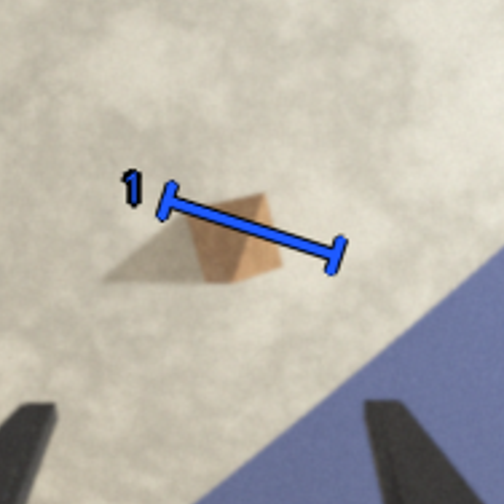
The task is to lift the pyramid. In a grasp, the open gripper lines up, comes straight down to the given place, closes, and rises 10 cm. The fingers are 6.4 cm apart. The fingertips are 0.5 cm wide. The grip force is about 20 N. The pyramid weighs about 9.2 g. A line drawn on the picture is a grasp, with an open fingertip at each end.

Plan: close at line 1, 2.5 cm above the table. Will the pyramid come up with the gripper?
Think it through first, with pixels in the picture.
Open fingertips: [167, 200] and [335, 255]
Way in: clear.
Between the pads: nothing. They close 0.4 cm to the side of it.
Answer: No.
